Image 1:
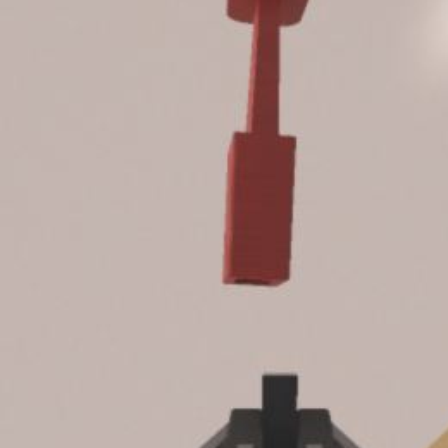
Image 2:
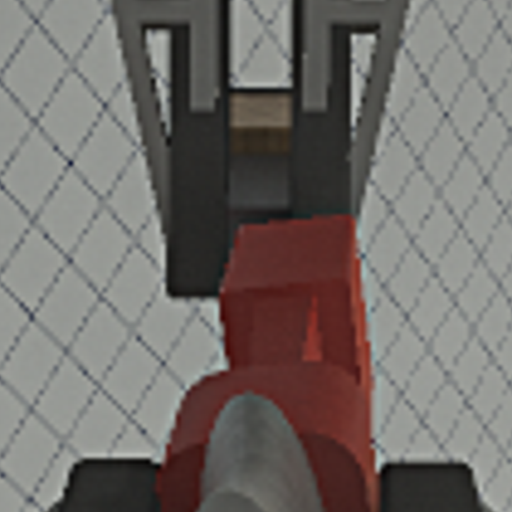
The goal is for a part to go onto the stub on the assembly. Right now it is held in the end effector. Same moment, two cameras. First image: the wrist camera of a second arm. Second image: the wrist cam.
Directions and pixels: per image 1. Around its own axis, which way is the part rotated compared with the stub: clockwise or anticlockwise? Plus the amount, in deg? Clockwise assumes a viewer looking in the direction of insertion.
anticlockwise, 7 deg

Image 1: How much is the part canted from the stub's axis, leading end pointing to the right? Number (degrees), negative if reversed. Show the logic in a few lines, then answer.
Leading end at (254, 282)
30 mm back along its center line: (261, 116)
If it were straight, that would be at (254, 116)
The difference has a component of 7.7 px to the right
At about 5.49 px/mm, that's 7.7 / 5.49 = 1.4 mm
Its tail end leans asin(1.4 / 30) = 3° that way, so its leading end points to the left
=> -3

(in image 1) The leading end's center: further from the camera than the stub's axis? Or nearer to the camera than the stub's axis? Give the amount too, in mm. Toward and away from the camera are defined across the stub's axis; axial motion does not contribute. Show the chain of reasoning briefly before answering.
Image 1: leading end at (254, 282), stub at (280, 374)
Image 2: leading end at (306, 309), stub at (257, 269)
Let g be the gap along the axis, d the offset away from image 1's camera, and s the offset to the right in image 1
s ≈ -4.7 mm
In image 1 it looks 17.0 mm out along the axis: 1.0 g + 0.03 d = 17.0
In image 2 it looks 3.5 mm out along the axis: 0.24 g + 0.97 d + 0.06 s = 3.5
Solving: g = 17.0 mm, d = -0.3 mm
=> nearer, 0.3 mm
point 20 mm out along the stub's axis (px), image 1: (280, 266)
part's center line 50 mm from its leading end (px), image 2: (280, 483)
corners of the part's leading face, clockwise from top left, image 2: (236, 225), (354, 212), (375, 391), (259, 403)
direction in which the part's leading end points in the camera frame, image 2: [0.05, -0.28, 0.96]
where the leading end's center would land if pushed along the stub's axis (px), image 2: (304, 266)
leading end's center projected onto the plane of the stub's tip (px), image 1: (254, 374)
